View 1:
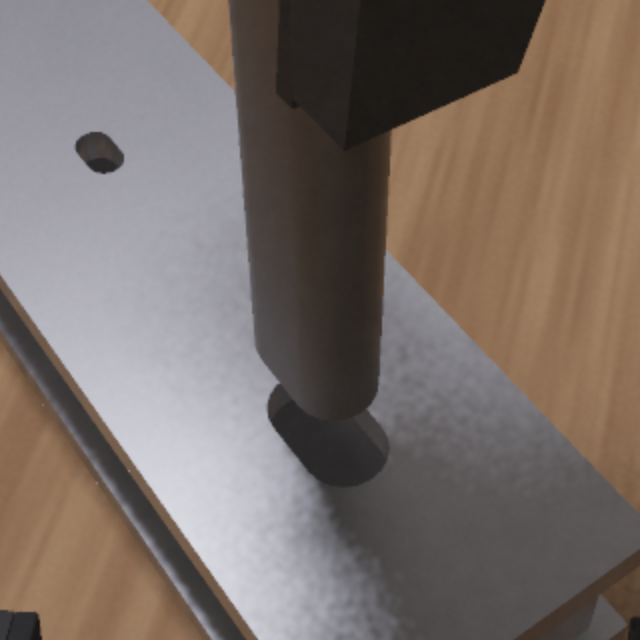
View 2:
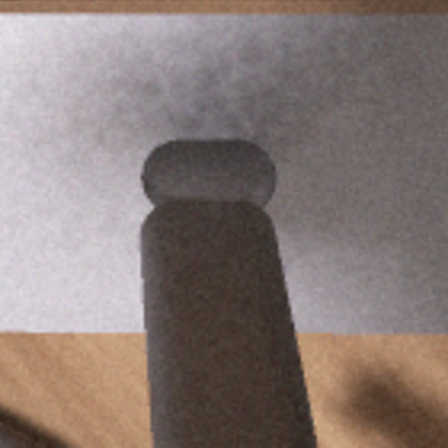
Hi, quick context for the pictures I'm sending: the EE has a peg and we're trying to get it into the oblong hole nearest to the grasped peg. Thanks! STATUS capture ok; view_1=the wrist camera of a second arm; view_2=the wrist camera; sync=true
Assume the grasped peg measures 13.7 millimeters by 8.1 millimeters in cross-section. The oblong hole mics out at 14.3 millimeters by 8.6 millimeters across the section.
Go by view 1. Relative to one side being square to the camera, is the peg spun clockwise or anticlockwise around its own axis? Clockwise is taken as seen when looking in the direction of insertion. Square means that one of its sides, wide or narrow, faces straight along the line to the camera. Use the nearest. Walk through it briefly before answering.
Across its leading end, its midline runs from [288, 382] to [343, 349]
Square to the camera, that would run from [282, 366] to [349, 365]
So it's rolled about 34° anticlockwise
So: anticlockwise
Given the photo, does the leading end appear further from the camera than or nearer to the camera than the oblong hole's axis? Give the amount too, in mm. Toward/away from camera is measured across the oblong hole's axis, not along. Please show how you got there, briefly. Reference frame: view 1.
View 1: leading end at [316, 365], oblong hole at [327, 427]
View 2: leading end at [207, 233], oblong hole at [208, 178]
Let g be the gap along the axis, d the offset away from view 1's camera, and s the offset to the right in view 1
s ≈ -0.9 mm
In view 1 it looks 5.6 mm out along the axis: 0.53 g + 0.85 d + 0.01 s = 5.6
In view 2 it looks 5.2 mm out along the axis: 0.44 g - 0.53 d - 0.72 s = 5.2
Solving: g = 10.4 mm, d = 0.1 mm
So: further, 0.1 mm
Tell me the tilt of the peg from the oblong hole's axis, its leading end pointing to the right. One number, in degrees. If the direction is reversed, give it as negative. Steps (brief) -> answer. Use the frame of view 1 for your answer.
Leading end at [316, 365]
30 mm back along its center line: [312, 148]
If it were straight, that would be at [307, 137]
The difference has a component of 4.8 px to the right
At about 13.33 px/mm, that's 4.8 / 13.33 = 0.4 mm
Its rear end leans asin(0.4 / 30) = 1° that way, so its leading end points to the left
So: -1
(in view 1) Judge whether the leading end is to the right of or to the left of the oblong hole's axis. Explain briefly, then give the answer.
Leading end at [316, 365], oblong hole at [327, 427]
Gap along the axis ≈ 10.4 mm
Pushed straight in, it lands at [318, 427]
Its miss has a component of 9.0 px to the left
Scale that way ≈ 10.29 px/mm
Offset = 9.0 / 10.29 = 0.9 mm
So: left
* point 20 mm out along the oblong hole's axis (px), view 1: [323, 302]
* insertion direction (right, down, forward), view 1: [0.02, 0.65, 0.76]
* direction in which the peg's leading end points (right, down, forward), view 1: [0.01, 0.62, 0.78]
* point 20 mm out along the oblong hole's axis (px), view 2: [215, 275]
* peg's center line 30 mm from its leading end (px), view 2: [230, 410]
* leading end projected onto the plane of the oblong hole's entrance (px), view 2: [204, 184]
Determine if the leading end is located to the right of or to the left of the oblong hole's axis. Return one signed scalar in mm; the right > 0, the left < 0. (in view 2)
-0.5
